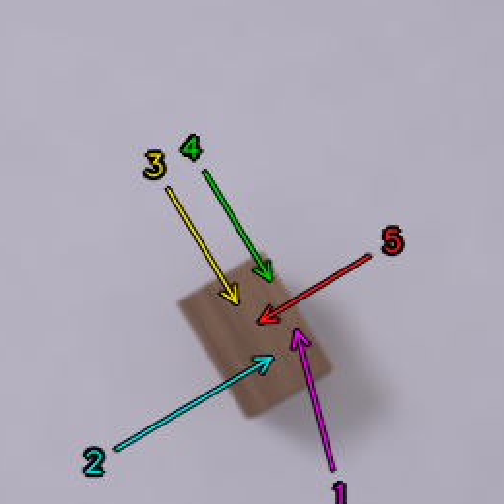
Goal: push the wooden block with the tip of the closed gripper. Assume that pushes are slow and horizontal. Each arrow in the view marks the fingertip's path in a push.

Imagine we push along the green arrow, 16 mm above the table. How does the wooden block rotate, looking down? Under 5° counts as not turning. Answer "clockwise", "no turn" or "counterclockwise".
clockwise
